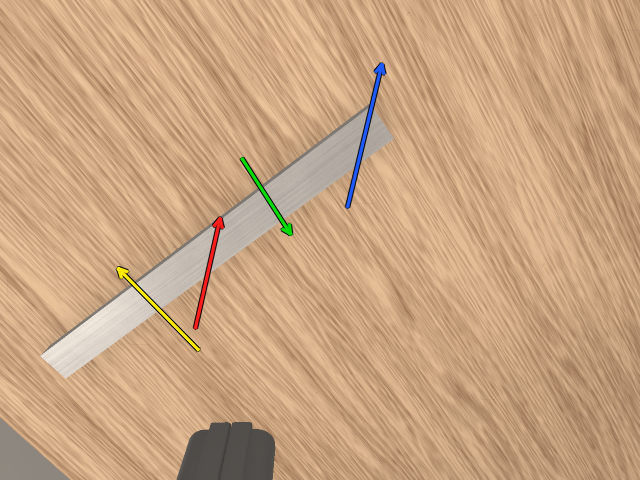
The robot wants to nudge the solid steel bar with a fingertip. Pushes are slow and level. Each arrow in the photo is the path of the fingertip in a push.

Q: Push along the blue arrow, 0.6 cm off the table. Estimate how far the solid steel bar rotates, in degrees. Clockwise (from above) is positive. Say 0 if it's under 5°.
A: -12
